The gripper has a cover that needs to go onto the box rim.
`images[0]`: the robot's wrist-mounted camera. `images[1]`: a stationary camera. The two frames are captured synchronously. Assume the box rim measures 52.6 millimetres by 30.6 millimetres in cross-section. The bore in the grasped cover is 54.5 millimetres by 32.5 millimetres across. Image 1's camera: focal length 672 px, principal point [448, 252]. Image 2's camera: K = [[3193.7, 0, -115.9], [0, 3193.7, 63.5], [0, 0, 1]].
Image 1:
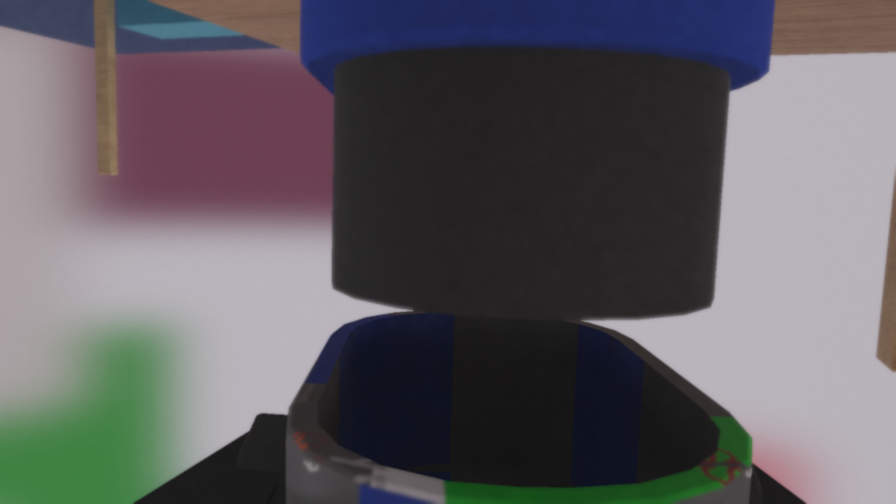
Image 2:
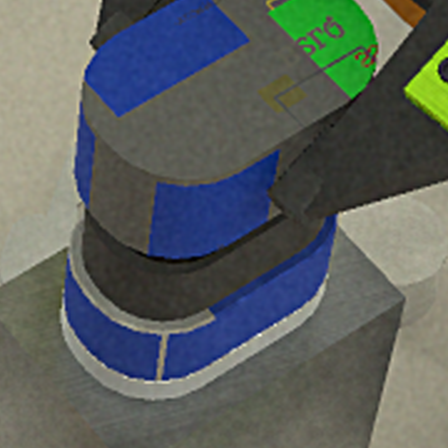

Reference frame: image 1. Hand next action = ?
It's lined up and straight, so guide it straight on.
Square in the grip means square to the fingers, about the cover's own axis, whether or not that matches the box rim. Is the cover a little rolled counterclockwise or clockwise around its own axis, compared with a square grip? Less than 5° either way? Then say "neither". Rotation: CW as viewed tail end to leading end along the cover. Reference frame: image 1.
Clockwise
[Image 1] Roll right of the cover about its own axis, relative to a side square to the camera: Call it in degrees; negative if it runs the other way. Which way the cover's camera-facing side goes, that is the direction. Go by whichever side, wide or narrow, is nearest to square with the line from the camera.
7.1
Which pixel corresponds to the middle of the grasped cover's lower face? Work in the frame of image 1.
[496, 365]
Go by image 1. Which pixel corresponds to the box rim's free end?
[500, 265]
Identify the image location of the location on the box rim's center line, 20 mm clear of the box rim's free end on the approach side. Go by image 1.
[492, 455]
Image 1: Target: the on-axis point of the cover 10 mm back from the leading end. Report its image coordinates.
[492, 459]
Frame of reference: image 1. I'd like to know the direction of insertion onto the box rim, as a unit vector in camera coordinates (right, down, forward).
[0.03, -0.99, -0.11]
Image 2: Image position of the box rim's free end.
[211, 181]
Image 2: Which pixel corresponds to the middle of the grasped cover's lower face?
[218, 149]
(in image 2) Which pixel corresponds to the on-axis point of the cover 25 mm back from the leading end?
[230, 72]
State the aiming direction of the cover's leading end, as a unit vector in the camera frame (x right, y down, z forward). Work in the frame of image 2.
[-0.01, 0.60, 0.80]
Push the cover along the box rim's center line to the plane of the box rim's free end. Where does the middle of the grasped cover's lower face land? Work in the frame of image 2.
[213, 179]
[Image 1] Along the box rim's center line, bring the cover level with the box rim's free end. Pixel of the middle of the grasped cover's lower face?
[500, 266]
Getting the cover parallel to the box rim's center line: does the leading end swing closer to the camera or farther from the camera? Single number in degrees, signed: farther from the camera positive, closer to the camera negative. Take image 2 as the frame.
0.0
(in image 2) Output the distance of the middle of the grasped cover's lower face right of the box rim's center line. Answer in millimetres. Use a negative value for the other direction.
0.4
